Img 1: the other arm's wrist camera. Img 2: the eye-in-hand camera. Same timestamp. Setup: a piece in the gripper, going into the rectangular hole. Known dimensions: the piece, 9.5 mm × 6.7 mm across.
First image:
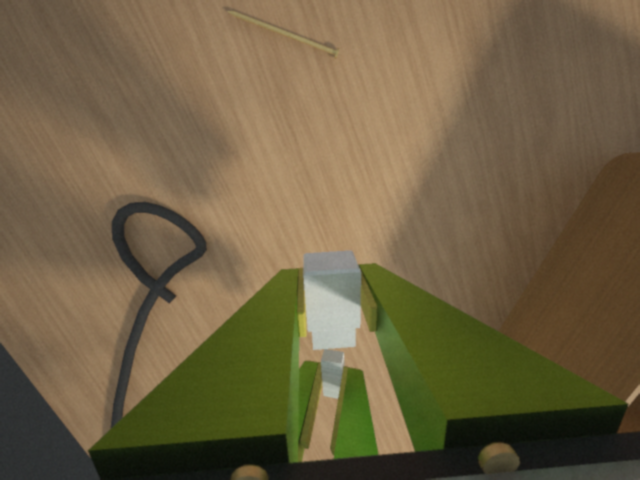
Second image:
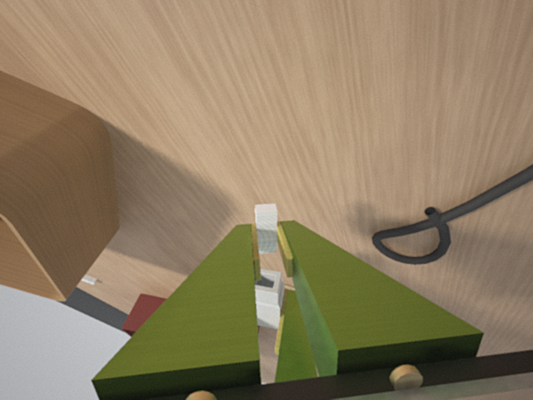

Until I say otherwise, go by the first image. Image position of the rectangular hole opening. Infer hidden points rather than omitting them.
(332, 336)
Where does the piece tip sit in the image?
(332, 356)
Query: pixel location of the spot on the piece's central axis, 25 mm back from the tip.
(334, 391)
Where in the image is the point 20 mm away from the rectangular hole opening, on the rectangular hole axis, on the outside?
(333, 372)
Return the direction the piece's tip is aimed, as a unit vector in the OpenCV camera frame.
[-0.05, -0.89, -0.45]
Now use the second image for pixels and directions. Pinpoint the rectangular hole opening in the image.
(264, 279)
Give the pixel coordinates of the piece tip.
(266, 248)
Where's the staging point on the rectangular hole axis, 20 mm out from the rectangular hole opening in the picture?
(264, 255)
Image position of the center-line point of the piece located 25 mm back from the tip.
(265, 208)
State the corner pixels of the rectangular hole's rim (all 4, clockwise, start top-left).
(256, 272), (275, 275), (273, 287), (253, 284)
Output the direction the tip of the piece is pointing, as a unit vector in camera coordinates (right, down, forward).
[0.01, 0.84, 0.54]
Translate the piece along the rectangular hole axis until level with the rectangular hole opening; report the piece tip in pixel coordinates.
(267, 269)
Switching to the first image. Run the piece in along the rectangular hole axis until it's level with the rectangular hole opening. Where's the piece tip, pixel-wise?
(331, 325)
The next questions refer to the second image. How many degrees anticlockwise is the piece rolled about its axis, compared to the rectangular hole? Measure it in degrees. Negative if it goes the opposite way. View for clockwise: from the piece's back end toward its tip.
18
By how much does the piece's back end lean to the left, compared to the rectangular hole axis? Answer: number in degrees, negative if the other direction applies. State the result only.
0
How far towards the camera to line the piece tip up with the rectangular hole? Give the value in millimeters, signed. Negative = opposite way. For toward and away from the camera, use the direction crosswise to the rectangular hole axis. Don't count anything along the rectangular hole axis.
6.6
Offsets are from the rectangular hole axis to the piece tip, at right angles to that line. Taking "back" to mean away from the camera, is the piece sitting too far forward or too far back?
too far back
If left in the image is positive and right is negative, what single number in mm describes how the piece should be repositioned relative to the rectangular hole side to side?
+1.4 mm
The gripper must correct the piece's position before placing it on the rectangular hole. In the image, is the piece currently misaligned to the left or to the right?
To the right
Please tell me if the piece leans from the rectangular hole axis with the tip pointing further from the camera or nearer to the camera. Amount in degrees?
nearer, 4°
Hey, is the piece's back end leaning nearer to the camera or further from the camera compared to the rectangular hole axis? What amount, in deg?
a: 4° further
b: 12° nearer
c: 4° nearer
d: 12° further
a
